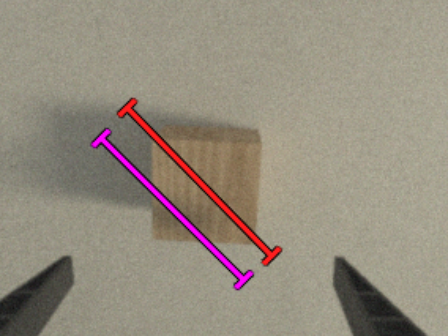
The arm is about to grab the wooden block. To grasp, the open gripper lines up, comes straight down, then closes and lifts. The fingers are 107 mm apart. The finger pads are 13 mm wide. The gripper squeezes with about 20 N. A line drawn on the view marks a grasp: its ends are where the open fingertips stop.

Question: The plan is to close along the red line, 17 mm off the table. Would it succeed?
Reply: Yes
